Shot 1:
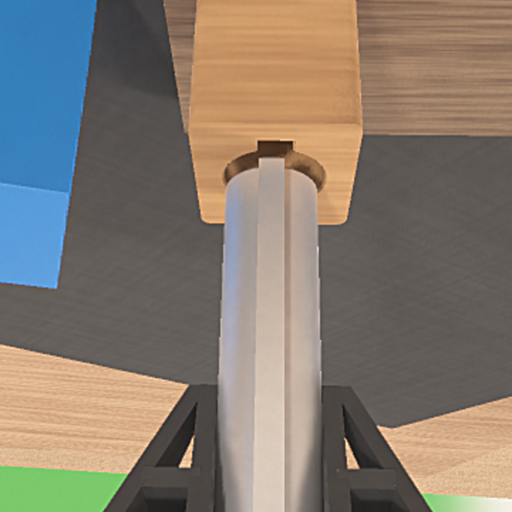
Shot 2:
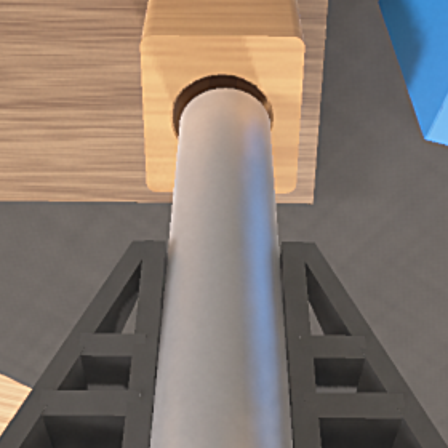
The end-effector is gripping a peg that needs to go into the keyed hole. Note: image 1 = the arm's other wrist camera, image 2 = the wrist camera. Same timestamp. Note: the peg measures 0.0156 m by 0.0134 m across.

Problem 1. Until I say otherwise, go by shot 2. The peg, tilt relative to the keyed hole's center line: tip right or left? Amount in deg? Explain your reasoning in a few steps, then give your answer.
Tip at [225, 124]
50 mm back along its center line: [222, 397]
If it were straight, that would be at [222, 397]
The difference has a component of 0.7 px left
At about 10.02 px/mm, that's 0.7 / 10.02 = 0.1 mm
Its tail end leans asin(0.1 / 50) = 0° that way
So: 0°

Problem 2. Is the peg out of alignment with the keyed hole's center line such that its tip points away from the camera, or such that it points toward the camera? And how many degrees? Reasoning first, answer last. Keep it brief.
If it were straight, the peg would be seen about 33° from end-on
It's seen about 33° from end-on
Its tail end leans 33 - 33 = 0°
So: 0°

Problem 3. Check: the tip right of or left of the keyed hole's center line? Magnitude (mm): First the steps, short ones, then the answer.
Tip at [225, 124], keyed hole at [221, 118]
Gap along the axis ≈ 1.6 mm
Pushed straight in, it lands at [225, 118]
Its miss has a component of 3.2 px right
Scale that way ≈ 6.66 px/mm
Offset = 3.2 / 6.66 = 0.5 mm
So: 0.5 mm right
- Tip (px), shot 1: [271, 187]
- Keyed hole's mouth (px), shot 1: [274, 178]
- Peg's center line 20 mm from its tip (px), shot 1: [270, 313]
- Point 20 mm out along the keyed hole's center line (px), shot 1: [273, 303]
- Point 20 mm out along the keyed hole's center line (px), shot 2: [220, 201]
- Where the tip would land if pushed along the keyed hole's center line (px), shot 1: [271, 178]
